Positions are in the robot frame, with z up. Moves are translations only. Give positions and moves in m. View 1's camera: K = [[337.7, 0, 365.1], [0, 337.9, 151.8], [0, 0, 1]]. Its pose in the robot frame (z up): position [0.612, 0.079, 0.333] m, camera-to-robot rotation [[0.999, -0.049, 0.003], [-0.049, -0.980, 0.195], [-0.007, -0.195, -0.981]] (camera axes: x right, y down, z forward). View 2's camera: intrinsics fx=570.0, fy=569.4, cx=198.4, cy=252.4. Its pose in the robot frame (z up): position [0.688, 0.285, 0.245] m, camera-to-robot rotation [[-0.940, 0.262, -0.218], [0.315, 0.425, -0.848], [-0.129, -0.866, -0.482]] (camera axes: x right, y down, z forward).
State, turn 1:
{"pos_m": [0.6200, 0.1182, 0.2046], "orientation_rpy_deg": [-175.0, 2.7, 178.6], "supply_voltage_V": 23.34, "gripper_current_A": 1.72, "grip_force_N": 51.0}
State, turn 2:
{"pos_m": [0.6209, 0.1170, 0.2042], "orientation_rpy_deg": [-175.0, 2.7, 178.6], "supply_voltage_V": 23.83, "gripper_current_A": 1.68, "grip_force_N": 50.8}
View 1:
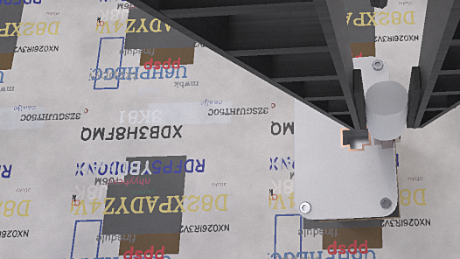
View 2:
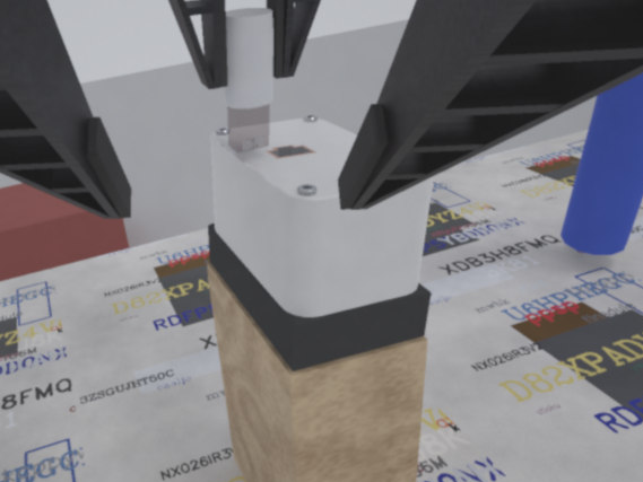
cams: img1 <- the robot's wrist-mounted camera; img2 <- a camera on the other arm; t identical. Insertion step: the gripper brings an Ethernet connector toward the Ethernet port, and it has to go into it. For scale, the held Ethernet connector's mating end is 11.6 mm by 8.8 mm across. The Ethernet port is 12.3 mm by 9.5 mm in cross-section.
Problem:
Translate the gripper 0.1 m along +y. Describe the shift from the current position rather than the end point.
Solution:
[0.0000, 0.1000, 0.0000]
